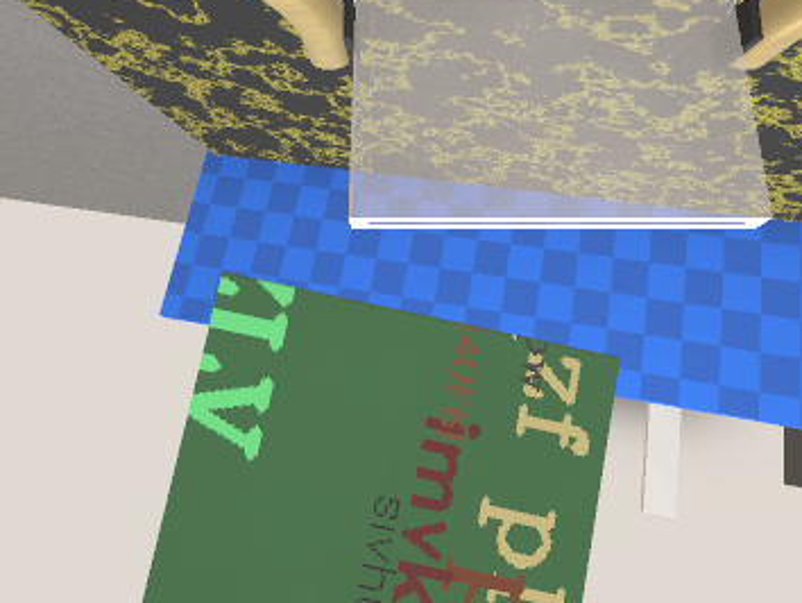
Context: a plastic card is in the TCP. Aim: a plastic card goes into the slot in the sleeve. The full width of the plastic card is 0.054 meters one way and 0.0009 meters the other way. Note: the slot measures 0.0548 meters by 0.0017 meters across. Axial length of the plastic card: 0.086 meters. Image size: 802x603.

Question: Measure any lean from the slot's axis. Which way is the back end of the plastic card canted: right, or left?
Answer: It's canted left.
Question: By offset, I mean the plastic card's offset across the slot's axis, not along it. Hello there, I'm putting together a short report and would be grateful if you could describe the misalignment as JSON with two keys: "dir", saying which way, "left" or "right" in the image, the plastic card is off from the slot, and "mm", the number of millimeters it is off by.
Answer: {"dir": "left", "mm": 19.4}
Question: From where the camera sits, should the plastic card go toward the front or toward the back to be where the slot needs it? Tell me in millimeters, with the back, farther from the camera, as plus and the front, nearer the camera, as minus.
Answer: +6.8 mm
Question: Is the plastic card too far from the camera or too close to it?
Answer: Too close to the camera, by 6.8 mm.
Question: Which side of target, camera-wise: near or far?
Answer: Near.
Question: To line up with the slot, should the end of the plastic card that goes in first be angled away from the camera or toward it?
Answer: away
